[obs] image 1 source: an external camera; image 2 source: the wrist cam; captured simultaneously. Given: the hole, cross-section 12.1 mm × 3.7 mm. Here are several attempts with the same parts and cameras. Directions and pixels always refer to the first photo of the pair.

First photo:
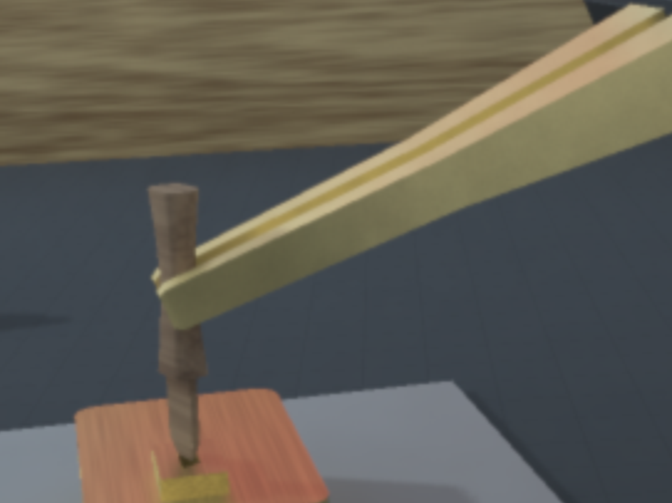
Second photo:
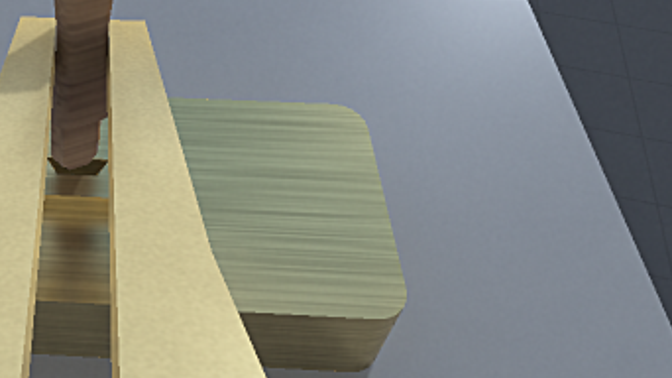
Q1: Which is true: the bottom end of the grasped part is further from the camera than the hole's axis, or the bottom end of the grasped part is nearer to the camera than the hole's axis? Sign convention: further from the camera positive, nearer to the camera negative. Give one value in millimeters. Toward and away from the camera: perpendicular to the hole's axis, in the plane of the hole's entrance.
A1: 0.0

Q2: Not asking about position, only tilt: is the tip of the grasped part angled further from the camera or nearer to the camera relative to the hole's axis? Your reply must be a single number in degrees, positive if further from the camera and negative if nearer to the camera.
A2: -0.2
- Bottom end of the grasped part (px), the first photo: (187, 456)
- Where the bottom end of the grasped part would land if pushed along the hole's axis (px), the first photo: (187, 458)
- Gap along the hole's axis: 0.4 mm

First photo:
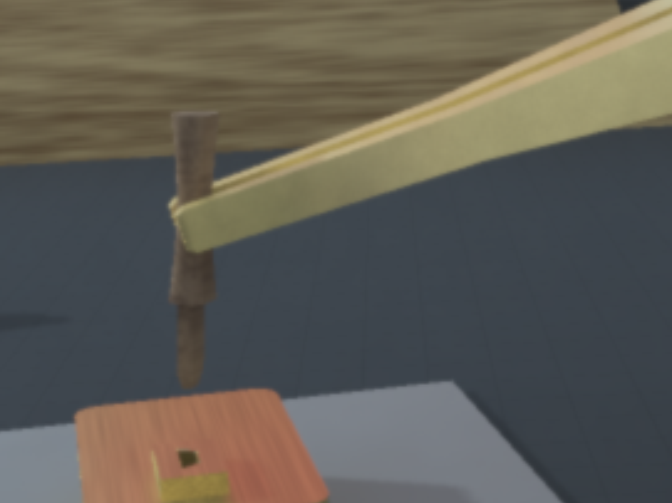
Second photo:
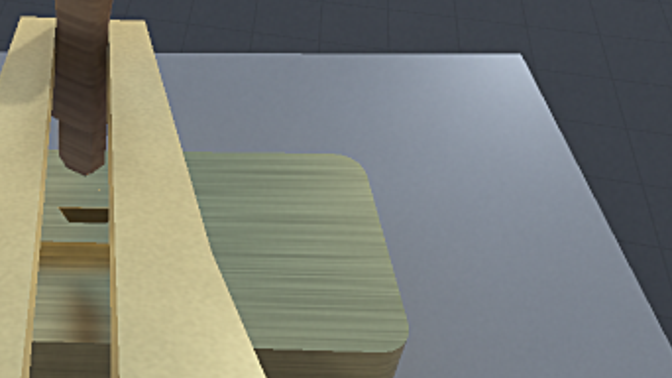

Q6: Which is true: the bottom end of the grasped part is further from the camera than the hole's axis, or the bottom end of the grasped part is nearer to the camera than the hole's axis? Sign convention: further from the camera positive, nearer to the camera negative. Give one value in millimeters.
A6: -1.6

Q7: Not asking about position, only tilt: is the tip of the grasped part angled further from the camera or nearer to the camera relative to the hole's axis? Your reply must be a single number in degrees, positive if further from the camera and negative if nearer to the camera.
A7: -3.1
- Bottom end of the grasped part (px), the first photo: (191, 386)
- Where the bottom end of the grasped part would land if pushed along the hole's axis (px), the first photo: (197, 459)
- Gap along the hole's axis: 15.3 mm

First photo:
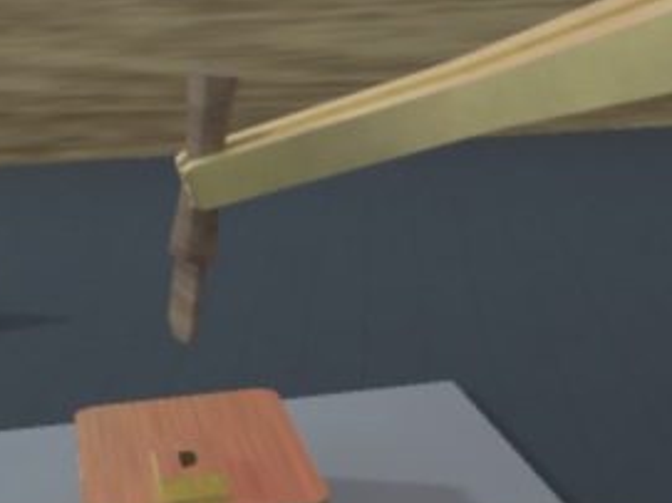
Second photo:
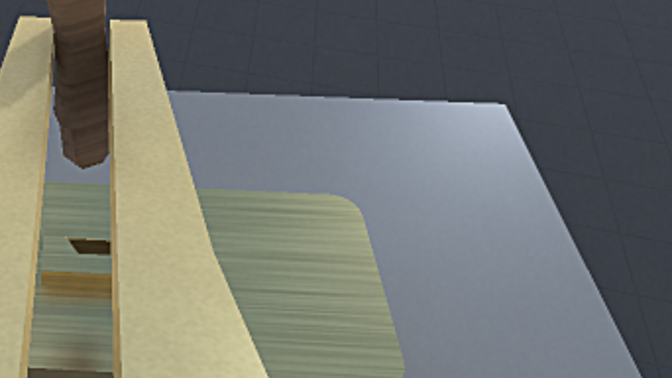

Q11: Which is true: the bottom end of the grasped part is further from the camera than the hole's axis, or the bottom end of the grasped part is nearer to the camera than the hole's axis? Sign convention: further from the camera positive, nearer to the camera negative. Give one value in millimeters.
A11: -1.8

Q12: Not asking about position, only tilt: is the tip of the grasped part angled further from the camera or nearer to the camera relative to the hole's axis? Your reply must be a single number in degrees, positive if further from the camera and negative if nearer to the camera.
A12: 4.1
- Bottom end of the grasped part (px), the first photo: (183, 339)
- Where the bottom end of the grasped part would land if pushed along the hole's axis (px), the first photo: (192, 460)
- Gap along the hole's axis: 25.1 mm
